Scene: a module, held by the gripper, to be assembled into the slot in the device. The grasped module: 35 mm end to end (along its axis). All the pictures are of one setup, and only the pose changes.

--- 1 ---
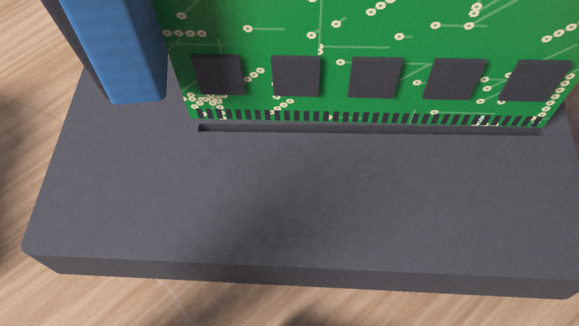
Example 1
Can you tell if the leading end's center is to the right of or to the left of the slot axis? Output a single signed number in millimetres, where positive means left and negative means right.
0.1

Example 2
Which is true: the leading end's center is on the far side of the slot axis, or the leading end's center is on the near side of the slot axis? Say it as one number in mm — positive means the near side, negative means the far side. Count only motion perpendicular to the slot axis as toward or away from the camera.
0.2

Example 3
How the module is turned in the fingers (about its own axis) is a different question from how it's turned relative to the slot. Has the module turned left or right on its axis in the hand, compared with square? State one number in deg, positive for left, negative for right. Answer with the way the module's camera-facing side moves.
8

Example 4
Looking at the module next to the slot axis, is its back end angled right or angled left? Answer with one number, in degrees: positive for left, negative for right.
-4

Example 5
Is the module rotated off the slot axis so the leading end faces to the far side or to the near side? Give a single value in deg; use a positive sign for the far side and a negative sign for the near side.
0

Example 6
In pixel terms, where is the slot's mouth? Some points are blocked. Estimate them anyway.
(363, 129)

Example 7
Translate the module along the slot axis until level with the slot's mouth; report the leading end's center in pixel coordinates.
(362, 130)

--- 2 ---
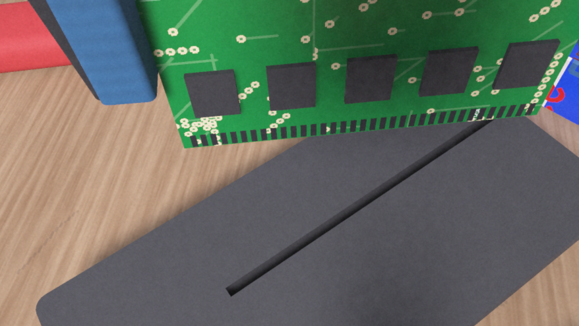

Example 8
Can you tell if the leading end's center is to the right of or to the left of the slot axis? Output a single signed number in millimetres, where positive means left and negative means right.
4.7

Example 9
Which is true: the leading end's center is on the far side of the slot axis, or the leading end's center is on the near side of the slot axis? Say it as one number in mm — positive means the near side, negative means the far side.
-8.3

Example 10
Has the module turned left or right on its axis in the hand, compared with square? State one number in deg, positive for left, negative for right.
0

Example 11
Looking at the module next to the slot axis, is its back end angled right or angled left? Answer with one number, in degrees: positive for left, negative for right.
0

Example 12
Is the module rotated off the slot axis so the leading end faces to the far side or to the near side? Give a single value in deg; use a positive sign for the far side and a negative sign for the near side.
-2

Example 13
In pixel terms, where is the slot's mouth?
(373, 195)

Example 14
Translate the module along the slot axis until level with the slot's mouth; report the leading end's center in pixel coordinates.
(356, 160)

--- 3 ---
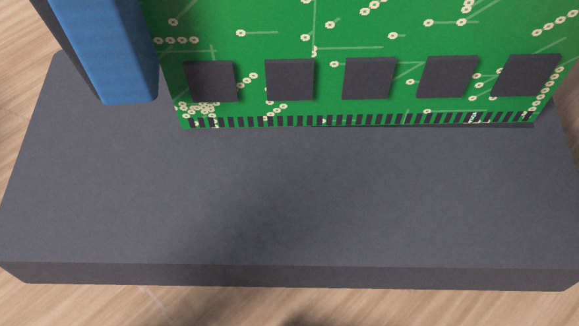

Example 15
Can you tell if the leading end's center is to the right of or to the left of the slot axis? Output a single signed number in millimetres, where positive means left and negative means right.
-0.1

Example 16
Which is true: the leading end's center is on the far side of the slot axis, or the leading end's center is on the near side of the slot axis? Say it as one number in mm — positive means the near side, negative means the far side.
0.1

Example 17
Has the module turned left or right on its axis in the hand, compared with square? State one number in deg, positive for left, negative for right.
4

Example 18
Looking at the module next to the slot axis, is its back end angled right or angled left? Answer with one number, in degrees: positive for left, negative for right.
0

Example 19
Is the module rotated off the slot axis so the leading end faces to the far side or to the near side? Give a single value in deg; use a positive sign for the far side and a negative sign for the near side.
1

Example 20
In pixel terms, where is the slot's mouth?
(356, 122)

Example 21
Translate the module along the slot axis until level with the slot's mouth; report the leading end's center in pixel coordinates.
(356, 123)

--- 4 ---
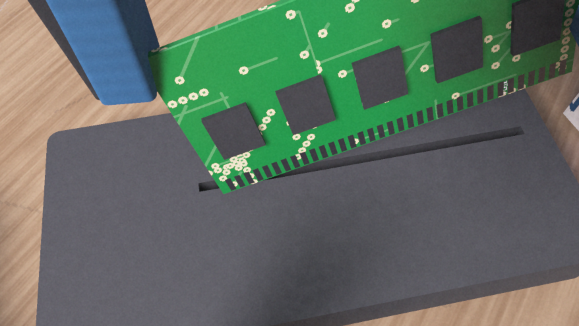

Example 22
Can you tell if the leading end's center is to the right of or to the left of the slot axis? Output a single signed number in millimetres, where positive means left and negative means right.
-3.7

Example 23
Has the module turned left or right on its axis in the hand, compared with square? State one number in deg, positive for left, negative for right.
-5

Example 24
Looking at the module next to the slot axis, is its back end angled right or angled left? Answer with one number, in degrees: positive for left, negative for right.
19

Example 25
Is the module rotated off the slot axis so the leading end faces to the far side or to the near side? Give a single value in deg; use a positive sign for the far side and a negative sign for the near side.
-6

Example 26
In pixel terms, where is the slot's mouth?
(365, 158)

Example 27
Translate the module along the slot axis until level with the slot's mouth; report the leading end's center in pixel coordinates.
(382, 158)
